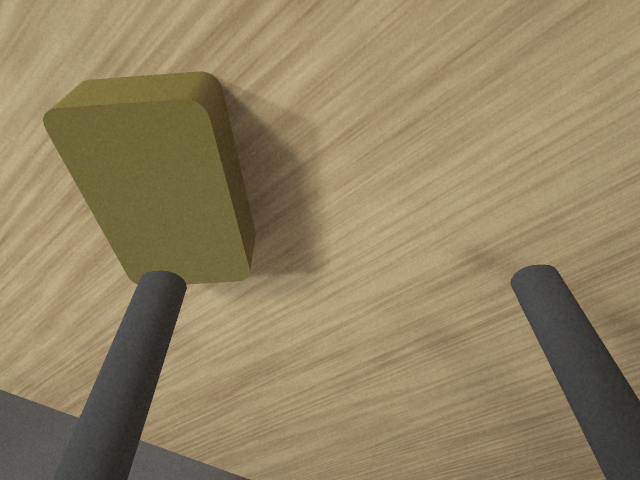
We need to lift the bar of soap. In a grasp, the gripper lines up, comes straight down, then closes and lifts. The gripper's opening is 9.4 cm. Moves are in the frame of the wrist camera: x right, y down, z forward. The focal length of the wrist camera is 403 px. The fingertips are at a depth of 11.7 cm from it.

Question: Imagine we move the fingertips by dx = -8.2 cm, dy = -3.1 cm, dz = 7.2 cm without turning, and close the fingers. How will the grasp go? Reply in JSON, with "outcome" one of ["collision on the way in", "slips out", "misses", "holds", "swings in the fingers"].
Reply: {"outcome": "holds"}

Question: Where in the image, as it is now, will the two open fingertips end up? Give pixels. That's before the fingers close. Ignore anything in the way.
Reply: [63, 199] and [263, 196]

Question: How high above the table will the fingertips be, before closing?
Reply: 0.9 cm
